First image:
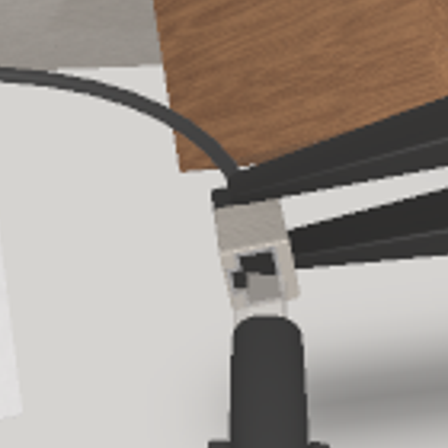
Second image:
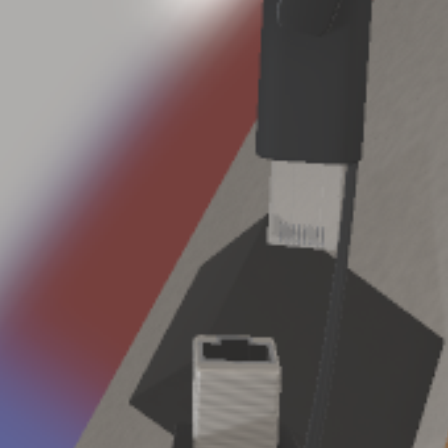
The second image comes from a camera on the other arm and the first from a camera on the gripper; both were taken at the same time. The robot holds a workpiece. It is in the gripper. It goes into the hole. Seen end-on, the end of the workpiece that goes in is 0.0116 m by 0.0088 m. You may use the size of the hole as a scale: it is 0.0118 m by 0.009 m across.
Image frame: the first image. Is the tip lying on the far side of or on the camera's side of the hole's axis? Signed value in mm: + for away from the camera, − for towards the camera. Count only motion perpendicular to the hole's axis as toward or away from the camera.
-10.8

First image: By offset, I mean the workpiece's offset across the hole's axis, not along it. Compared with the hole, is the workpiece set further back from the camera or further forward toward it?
Further forward

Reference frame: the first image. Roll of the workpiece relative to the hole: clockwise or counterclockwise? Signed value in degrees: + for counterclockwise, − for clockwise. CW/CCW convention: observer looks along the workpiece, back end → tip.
-13

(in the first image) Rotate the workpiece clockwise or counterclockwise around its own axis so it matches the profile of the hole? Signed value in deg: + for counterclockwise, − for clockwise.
13

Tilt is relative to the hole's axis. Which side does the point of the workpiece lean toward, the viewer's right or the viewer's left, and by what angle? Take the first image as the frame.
The viewer's right, 6°

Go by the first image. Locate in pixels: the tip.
[265, 300]

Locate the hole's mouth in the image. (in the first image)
[260, 277]

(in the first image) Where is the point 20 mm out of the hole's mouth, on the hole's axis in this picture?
[272, 342]

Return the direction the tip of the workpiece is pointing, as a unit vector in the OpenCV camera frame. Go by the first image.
[0.09, -0.44, 0.89]

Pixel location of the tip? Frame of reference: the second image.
[302, 243]

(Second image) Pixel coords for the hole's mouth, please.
[236, 352]

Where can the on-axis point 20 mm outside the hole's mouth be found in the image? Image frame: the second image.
[240, 246]

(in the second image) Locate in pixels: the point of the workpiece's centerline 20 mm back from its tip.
[309, 129]

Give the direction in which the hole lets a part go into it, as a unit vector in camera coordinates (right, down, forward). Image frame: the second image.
[-0.01, 0.97, 0.23]

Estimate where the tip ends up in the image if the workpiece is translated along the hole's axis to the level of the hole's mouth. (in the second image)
[296, 354]

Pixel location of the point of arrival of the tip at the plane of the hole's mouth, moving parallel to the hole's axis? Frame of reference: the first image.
[252, 233]

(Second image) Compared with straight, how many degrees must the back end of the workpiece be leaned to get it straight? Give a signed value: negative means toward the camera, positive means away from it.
-6°

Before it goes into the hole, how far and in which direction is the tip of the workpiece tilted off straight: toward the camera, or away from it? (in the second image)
6° toward the camera

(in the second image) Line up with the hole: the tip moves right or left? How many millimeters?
10.8 mm left

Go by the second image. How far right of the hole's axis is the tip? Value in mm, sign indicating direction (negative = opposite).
10.8
